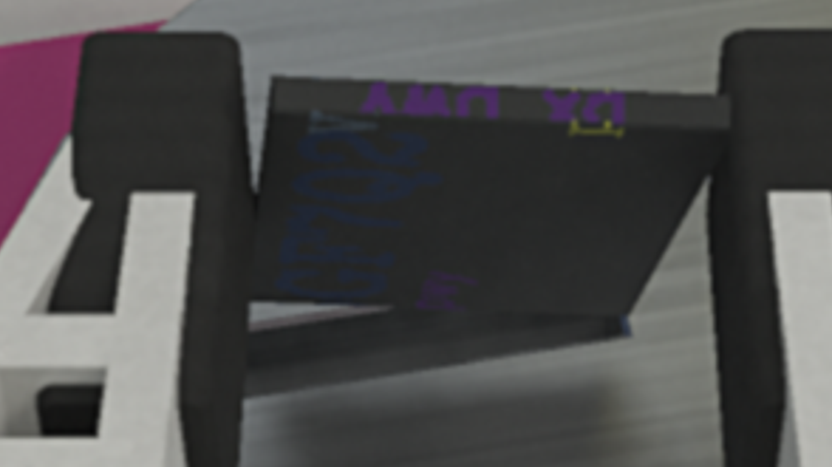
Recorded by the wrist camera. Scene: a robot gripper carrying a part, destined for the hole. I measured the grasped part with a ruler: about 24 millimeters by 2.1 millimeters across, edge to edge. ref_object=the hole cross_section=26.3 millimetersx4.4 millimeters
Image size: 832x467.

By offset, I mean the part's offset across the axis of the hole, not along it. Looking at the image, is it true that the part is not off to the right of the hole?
No
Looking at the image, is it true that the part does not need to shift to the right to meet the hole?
Yes
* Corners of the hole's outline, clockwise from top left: [217, 333], [612, 271], [624, 332], [226, 395]
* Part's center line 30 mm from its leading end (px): [498, 116]
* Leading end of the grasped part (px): [437, 294]
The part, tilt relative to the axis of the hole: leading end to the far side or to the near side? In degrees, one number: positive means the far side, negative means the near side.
+3.7
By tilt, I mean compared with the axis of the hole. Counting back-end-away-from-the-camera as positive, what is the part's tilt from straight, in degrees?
-3.7 degrees
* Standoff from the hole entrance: 9.4 mm
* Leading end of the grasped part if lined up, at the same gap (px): [418, 279]
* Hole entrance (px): [420, 333]
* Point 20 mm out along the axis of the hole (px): [414, 212]
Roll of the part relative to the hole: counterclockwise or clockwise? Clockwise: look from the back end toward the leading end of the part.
Clockwise
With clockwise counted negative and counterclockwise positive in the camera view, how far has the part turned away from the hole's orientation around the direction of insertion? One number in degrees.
-9.4°
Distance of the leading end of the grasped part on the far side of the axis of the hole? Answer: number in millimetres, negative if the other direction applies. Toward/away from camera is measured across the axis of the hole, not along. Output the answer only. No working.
-1.0
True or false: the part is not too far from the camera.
True
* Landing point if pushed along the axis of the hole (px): [439, 347]
